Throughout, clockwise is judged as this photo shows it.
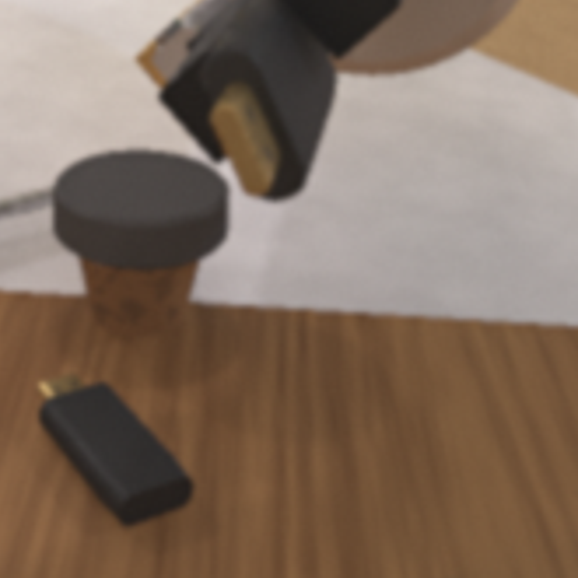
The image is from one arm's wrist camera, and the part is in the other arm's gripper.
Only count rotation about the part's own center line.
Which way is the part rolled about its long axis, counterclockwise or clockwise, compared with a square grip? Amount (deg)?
19° clockwise
